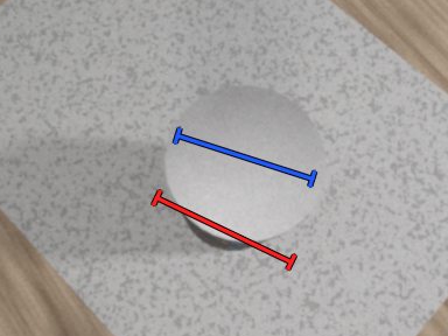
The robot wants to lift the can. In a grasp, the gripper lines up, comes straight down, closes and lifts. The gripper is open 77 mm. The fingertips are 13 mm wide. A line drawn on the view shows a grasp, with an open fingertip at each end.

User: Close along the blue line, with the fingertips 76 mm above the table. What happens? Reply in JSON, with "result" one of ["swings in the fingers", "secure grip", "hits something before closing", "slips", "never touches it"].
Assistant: {"result": "secure grip"}
